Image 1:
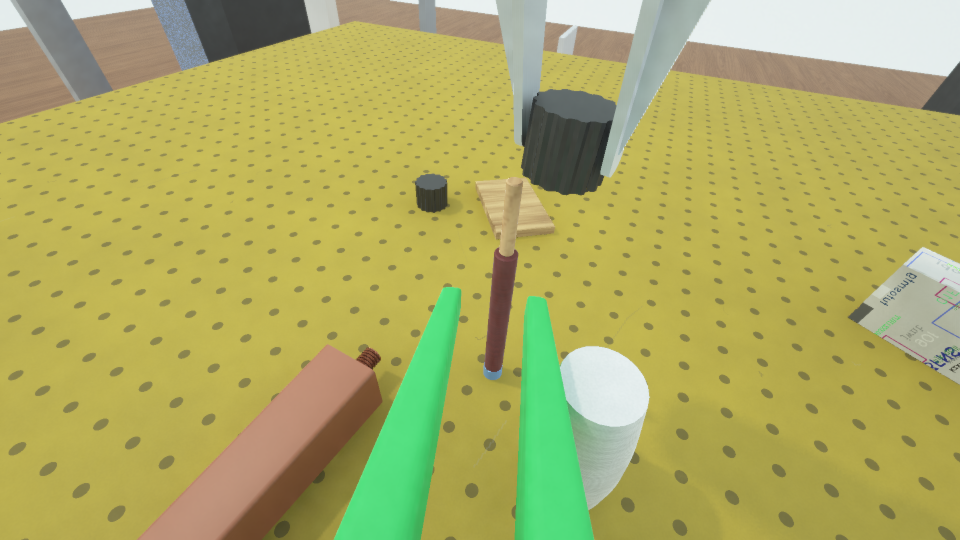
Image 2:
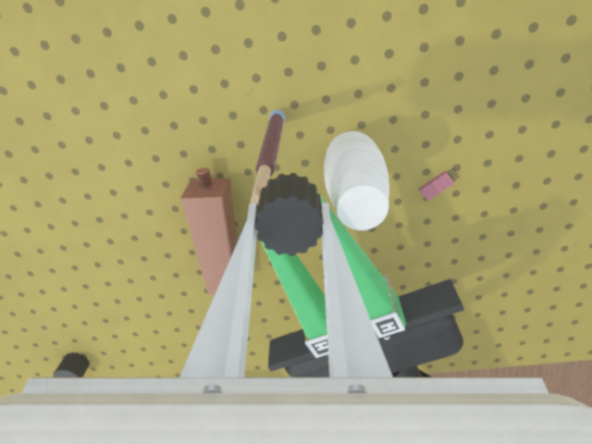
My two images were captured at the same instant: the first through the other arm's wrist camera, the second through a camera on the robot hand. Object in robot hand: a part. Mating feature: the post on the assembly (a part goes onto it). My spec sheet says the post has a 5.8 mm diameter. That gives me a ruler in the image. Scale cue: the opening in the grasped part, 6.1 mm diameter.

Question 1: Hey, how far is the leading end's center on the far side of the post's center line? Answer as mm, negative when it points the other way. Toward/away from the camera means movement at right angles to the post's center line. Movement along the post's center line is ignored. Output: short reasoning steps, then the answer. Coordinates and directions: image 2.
Image 2: leading end at x=289, y=201, post at x=257, y=200
Image 1: leading end at x=561, y=173, post at x=514, y=180
Let g be the gap along the axis, d the offset away from image 2's camera, and s the offset to the right in image 2
s ≈ 13.5 mm
In image 2 it looks -2.8 mm out along the axis: 0.49 g + 0.87 d - 0.07 s = -2.8
In image 1 it looks 3.6 mm out along the axis: 0.87 g - 0.4 d - 0.29 s = 3.6
Solving: g = 6.1 mm, d = -5.6 mm
Answer: -5.6
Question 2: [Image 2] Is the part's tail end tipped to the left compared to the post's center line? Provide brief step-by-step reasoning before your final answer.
Leading end at x=289, y=201
20 mm back along its center line: x=289, y=225
If it were straight, that would be at x=287, y=227
The difference has a component of 1.5 px to the right
At about 2.69 px/mm, that's 1.5 / 2.69 = 0.6 mm
Its tail end leans asin(0.6 / 20) = 2° that way, so its leading end points to the left
Answer: no
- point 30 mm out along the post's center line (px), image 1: x=525, y=86
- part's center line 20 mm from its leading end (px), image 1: x=577, y=109
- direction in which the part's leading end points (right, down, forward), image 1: [-0.10, 0.74, 0.67]
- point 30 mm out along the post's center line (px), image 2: x=248, y=239
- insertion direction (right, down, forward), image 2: [0.03, -0.53, 0.85]
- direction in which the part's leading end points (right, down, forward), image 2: [0.00, -0.49, 0.87]
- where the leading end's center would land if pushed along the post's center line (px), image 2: x=290, y=194
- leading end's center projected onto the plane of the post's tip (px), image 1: x=557, y=190
